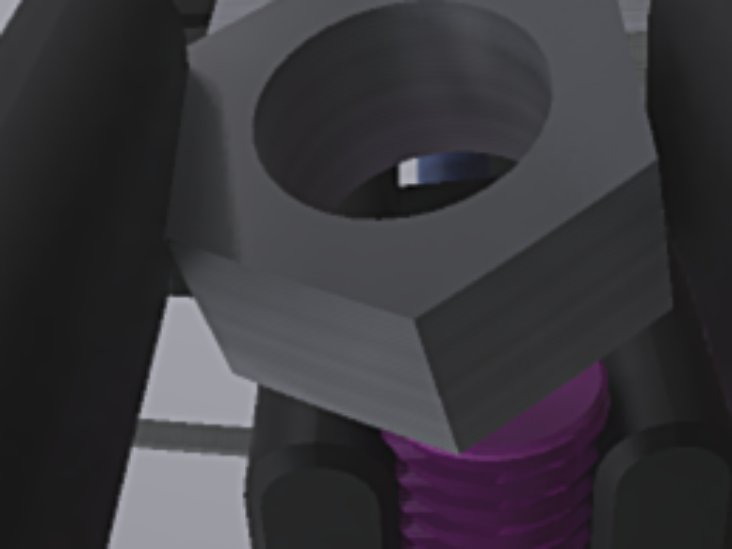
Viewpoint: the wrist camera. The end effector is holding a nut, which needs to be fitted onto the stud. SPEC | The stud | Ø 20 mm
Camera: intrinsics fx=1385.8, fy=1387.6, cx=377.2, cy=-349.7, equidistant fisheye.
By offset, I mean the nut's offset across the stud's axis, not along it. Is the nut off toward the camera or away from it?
toward
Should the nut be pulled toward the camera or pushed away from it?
pushed
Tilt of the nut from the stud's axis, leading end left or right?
right
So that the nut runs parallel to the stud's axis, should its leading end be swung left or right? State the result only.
left
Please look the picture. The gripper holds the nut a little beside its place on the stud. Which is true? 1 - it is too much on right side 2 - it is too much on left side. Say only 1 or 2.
2
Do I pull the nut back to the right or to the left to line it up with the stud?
right
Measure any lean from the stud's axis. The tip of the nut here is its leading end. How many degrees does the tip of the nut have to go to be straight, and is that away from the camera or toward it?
17°, toward the camera
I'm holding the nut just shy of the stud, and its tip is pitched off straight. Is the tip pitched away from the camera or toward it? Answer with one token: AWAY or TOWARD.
AWAY
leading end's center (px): (443, 251)
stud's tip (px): (491, 375)
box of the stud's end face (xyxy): [383, 311, 601, 446]
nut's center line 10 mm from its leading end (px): (419, 168)
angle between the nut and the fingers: 73°
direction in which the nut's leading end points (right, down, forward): [0.20, 0.87, 0.44]
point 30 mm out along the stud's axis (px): (487, 63)
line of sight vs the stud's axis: 50°
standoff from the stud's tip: 15.1 mm
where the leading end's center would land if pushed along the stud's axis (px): (447, 398)
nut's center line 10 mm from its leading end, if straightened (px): (439, 141)
